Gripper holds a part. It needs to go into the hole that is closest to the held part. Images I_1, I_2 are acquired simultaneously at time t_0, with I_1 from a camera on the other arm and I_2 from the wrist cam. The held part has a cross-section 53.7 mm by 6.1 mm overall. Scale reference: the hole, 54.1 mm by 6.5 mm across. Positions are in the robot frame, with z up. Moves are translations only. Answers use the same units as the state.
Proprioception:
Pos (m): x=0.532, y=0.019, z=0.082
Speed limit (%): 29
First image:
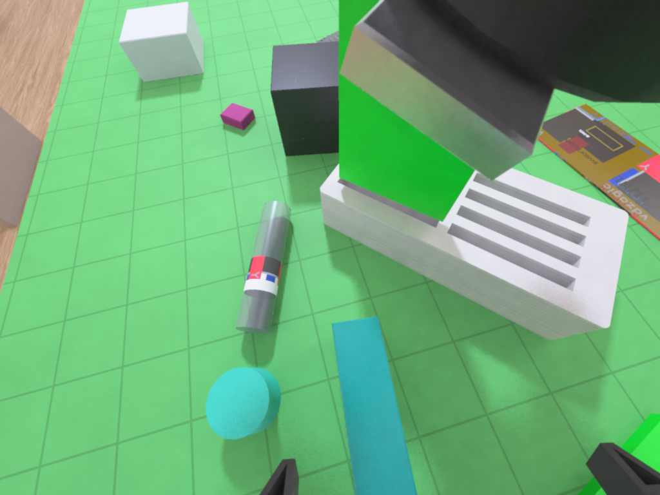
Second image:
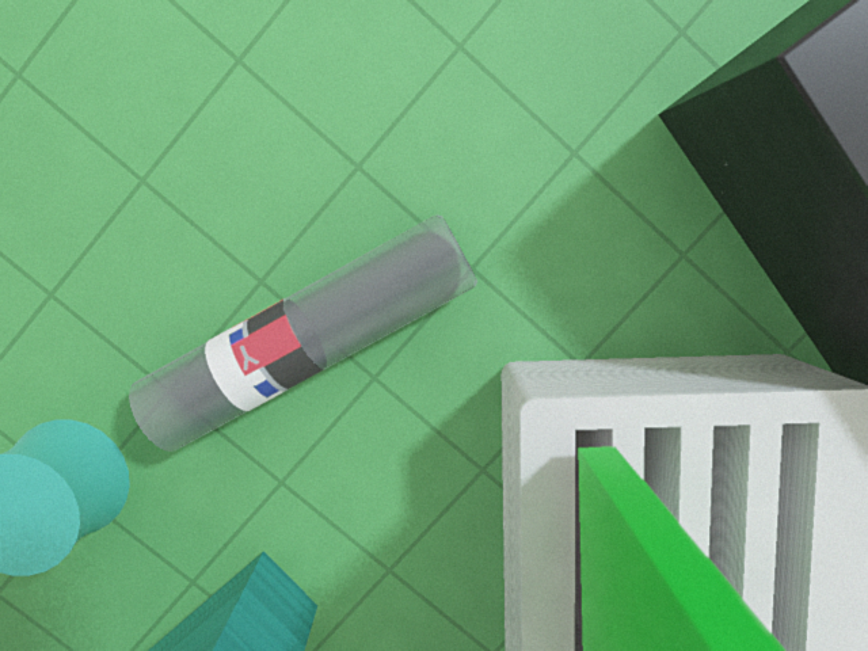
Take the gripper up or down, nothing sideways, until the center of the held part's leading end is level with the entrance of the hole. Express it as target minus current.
x=0.000, y=0.000, z=-0.005

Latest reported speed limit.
29%
